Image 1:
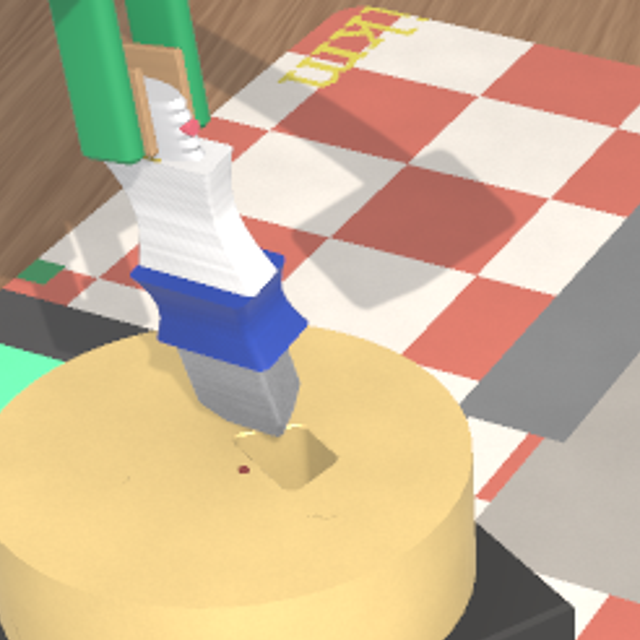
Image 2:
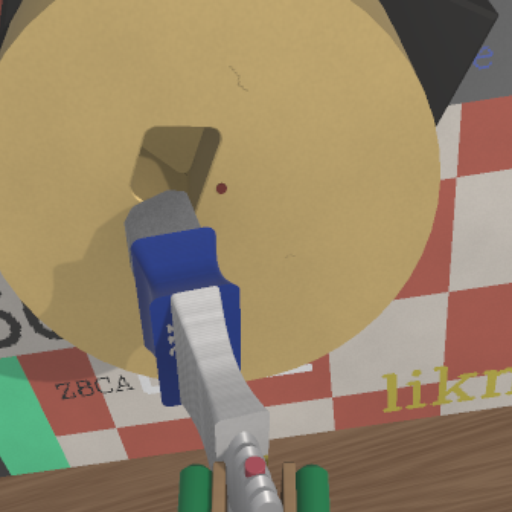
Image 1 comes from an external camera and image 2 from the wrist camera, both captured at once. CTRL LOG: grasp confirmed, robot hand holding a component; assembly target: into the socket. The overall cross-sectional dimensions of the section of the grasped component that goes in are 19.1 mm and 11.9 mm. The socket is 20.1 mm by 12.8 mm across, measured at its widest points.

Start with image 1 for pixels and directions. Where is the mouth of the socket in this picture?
[290, 452]
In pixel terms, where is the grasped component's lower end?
[264, 413]
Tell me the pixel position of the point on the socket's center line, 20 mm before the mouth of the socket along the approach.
[282, 356]
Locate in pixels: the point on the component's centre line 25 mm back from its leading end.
[223, 307]
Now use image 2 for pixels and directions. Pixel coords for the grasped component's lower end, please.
[153, 223]
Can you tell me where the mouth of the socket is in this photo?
[171, 171]
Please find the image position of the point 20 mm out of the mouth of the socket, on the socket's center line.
[171, 233]
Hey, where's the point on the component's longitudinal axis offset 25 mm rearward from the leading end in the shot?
[185, 312]
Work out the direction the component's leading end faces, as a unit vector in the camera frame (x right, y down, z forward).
[-0.30, -0.77, 0.56]
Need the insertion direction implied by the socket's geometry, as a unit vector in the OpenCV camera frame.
[-0.07, -0.75, 0.66]
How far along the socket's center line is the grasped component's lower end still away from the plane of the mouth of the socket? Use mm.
2.5 mm
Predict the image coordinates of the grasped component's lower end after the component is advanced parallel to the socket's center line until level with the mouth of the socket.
[153, 216]
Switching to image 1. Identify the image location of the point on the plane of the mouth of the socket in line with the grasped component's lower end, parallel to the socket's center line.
[265, 425]
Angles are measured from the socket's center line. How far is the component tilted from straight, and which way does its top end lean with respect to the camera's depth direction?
7 degrees, top end toward the camera
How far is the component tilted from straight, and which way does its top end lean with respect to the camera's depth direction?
7 degrees, top end toward the camera
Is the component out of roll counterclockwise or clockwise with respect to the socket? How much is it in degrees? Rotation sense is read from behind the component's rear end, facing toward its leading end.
21° counterclockwise
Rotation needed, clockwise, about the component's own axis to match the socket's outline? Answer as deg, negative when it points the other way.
+21
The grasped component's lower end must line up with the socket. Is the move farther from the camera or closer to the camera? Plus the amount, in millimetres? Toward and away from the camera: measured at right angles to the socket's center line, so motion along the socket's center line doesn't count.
8.9 mm closer
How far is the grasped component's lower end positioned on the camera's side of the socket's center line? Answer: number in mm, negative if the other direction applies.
-8.9
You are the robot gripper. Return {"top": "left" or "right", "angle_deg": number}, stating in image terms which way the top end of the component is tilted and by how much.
{"top": "left", "angle_deg": 12}
